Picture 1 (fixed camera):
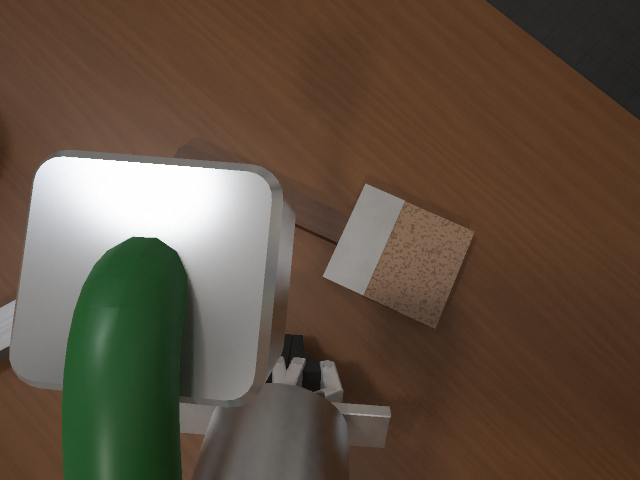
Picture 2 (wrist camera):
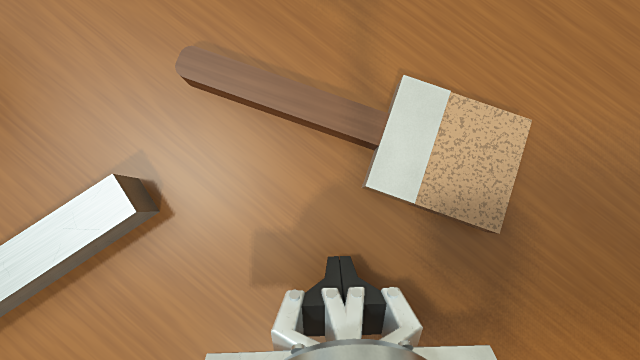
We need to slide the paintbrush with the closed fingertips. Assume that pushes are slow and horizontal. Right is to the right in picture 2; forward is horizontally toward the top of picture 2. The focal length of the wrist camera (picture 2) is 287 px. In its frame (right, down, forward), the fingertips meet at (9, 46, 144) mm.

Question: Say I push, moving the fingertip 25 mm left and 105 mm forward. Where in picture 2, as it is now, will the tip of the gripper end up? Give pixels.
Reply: (291, 72)

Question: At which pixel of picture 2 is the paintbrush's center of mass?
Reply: (386, 134)

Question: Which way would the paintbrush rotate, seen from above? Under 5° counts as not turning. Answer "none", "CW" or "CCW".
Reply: CW

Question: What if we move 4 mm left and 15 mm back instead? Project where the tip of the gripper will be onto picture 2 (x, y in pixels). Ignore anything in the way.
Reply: (330, 302)

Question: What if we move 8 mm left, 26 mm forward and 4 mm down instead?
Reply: (323, 220)
